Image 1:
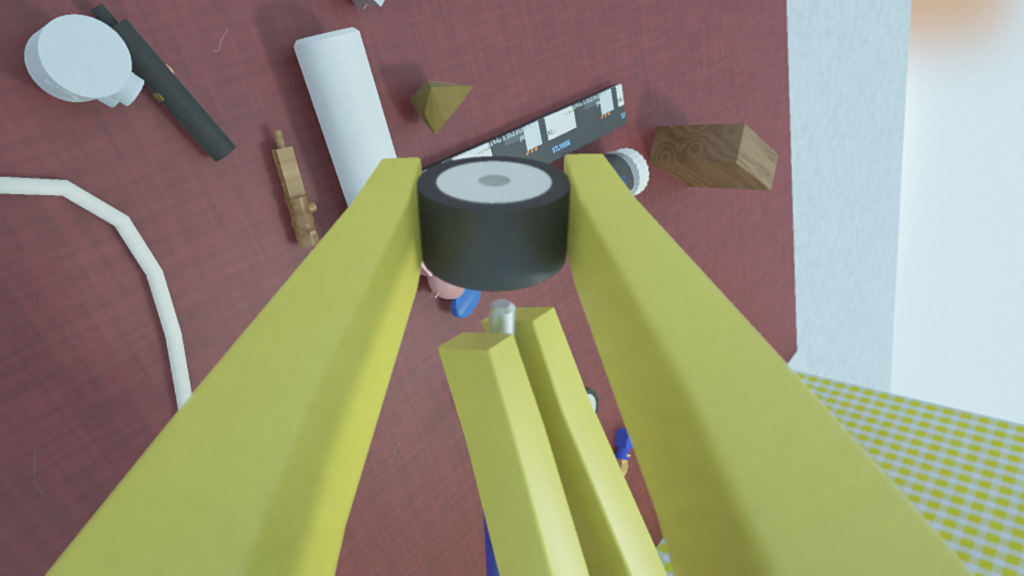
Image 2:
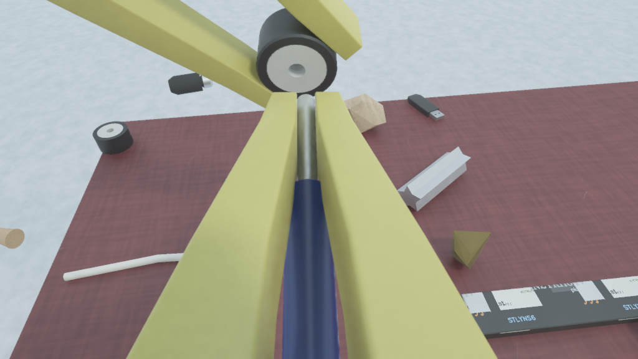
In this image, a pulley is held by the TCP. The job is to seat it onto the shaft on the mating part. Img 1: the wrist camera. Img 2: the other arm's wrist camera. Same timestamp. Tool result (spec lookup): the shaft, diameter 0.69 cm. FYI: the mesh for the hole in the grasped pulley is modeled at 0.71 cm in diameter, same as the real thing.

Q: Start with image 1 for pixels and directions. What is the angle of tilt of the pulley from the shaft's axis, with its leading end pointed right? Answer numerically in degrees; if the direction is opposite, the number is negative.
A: -1

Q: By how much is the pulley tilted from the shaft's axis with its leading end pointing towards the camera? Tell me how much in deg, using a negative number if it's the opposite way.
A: 0

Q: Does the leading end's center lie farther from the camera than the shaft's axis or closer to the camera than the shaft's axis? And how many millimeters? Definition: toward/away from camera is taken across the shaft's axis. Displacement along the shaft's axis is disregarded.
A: 3.5 mm closer

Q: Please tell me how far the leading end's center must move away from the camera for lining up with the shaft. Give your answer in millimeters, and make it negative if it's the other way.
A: 3.5
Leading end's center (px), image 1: [494, 256]
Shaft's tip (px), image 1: [501, 303]
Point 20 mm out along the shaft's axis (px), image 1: [500, 232]
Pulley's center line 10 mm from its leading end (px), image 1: [494, 217]
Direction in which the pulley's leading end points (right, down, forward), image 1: [-0.01, 0.86, 0.51]
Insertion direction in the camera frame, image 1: [0.01, 0.86, 0.51]
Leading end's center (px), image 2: [296, 70]
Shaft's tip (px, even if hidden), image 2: [305, 98]
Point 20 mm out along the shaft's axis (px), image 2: [305, 65]
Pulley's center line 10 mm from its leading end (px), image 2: [297, 55]
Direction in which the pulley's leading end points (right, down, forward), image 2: [0.02, 0.83, -0.56]
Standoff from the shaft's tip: 15.3 mm
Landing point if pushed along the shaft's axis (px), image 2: [296, 96]
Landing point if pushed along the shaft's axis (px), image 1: [495, 311]
